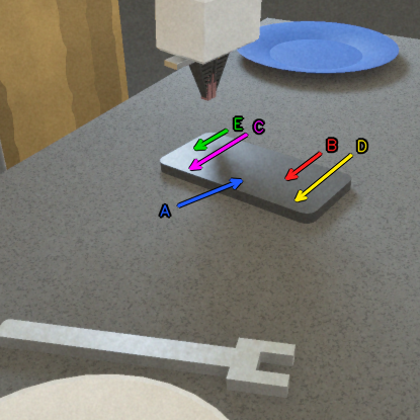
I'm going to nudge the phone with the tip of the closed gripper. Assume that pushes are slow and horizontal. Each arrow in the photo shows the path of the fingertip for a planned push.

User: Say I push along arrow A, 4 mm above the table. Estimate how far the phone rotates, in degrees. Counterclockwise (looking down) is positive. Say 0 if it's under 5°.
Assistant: 0
